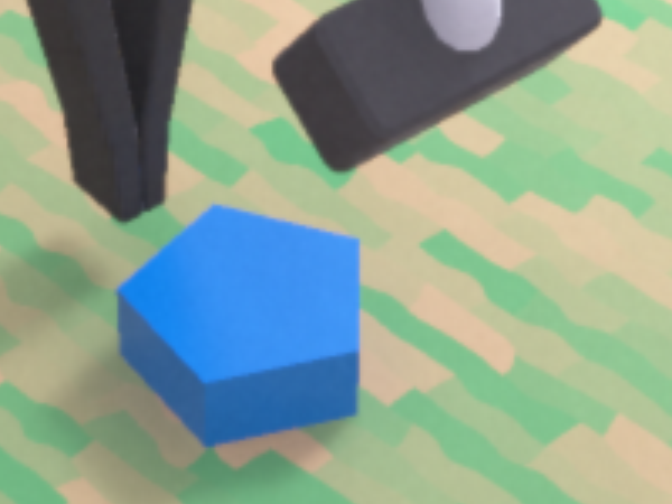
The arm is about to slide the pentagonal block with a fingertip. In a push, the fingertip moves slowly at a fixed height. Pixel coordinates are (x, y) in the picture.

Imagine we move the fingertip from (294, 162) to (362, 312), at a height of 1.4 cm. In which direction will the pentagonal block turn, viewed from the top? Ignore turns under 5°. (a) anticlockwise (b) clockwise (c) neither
b
